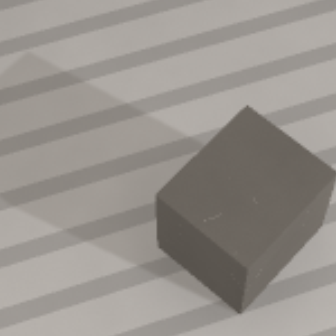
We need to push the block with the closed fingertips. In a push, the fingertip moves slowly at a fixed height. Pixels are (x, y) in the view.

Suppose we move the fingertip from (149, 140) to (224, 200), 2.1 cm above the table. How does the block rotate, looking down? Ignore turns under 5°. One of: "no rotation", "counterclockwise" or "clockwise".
no rotation
